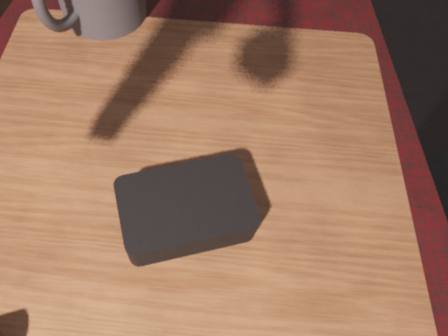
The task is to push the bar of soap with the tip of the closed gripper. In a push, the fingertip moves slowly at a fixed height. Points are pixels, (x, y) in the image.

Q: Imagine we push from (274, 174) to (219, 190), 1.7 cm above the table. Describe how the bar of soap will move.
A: It slides along with almost no turn.
